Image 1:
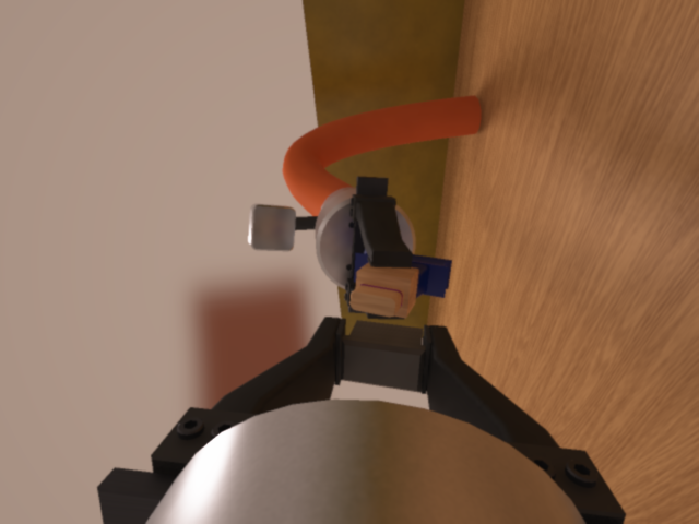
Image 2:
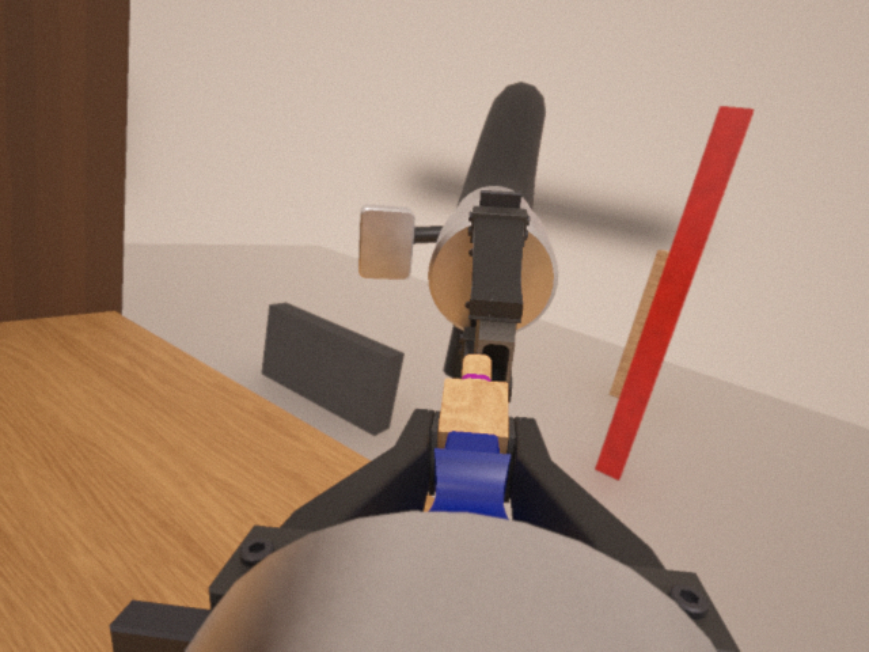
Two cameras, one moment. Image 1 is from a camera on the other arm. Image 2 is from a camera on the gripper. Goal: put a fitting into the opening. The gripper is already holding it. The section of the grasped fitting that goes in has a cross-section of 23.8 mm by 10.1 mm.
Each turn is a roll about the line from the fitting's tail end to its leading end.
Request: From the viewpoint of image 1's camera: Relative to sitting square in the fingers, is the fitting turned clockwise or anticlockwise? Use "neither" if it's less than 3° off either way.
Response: neither
